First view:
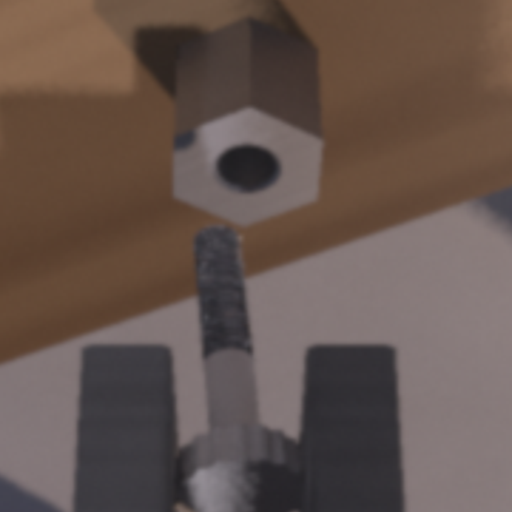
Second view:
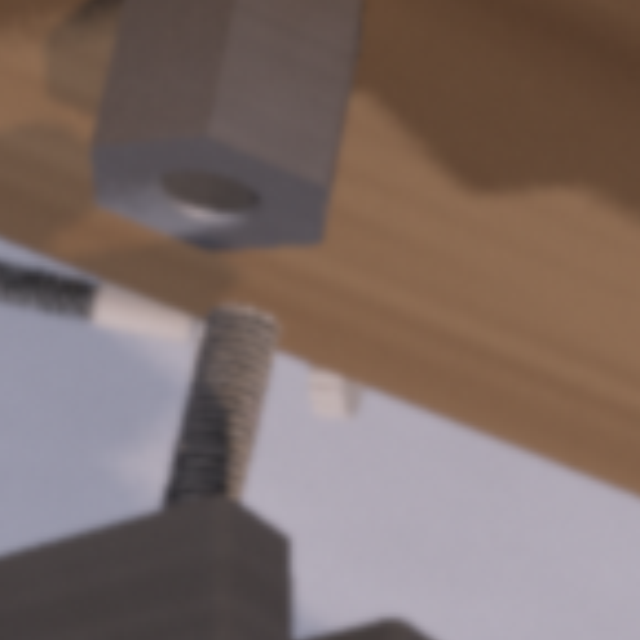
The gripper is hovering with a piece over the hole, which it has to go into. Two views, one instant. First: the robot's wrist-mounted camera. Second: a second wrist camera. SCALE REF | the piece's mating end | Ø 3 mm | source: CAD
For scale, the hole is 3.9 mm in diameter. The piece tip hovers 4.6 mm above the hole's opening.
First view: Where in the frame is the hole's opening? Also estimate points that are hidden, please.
(246,168)
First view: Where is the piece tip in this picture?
(216,239)
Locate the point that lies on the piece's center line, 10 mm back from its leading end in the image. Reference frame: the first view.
(229,372)
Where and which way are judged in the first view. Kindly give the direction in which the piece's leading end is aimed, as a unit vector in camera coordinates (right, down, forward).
[-0.08, -0.67, 0.74]
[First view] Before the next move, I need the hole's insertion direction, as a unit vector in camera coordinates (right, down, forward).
[0.00, -0.65, 0.76]
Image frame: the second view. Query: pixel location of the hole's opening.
(208,196)
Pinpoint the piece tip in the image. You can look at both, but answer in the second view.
(243,321)
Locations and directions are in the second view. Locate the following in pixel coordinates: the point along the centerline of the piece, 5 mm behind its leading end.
(216,439)
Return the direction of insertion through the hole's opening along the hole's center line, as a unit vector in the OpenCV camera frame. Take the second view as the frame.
[0.20, -0.87, 0.46]
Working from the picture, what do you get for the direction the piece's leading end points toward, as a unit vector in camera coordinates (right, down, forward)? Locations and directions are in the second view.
[0.23, -0.82, 0.53]
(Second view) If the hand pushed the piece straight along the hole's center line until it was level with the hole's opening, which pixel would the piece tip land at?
(265,215)
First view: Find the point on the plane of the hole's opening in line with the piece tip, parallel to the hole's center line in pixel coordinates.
(217,185)
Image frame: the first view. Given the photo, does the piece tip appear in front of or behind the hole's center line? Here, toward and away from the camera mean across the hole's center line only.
Behind
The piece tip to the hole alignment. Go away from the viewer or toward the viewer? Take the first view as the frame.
Toward
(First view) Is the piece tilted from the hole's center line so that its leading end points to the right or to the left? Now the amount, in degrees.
Left, 4.8 degrees
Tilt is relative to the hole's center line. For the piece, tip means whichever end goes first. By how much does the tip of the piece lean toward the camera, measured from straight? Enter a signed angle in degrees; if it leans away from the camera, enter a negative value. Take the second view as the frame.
-4.7°
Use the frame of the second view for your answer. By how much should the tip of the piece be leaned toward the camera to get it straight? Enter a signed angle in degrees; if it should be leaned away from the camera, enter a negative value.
4.7°
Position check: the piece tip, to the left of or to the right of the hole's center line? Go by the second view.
Right
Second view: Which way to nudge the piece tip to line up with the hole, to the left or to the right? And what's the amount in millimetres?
Left, 2.3 mm
